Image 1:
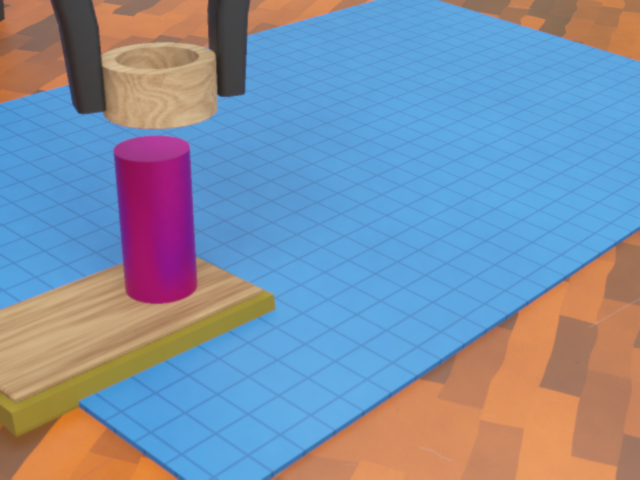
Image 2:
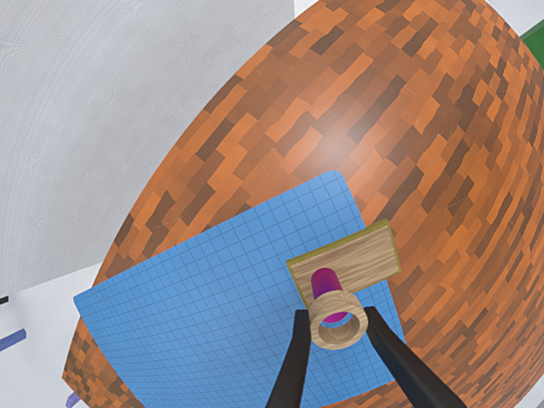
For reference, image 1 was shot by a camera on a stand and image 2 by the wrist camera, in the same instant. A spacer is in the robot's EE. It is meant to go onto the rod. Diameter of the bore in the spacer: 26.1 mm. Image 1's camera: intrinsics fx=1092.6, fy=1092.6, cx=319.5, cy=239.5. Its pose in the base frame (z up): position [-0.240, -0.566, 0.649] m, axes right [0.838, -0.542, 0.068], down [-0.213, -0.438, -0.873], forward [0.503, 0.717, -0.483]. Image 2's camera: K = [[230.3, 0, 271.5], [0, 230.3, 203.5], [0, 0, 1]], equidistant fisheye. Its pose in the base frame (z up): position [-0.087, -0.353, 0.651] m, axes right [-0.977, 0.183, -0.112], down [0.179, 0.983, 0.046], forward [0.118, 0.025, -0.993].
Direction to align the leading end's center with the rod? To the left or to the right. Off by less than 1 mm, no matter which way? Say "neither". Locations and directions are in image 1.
left

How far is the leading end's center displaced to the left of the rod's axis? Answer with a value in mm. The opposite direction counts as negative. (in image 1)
-3.7

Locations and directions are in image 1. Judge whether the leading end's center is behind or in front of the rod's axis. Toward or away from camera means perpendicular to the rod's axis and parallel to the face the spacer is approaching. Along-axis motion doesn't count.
in front

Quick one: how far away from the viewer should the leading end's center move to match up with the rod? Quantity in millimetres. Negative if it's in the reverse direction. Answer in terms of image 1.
6.7

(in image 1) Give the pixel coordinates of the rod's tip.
(151,148)

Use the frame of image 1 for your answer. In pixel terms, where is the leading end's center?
(160,110)

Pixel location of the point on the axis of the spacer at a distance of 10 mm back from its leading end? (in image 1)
(158,80)

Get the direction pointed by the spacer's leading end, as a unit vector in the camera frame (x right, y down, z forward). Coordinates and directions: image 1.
[0.00, 0.91, 0.42]

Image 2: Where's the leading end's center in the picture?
(334,313)

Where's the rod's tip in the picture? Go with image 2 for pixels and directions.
(333,309)

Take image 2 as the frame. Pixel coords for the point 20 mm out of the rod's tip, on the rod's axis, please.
(337,325)

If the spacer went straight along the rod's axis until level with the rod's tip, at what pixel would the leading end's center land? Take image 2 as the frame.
(331,301)

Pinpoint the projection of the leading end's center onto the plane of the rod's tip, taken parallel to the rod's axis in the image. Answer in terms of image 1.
(163,154)
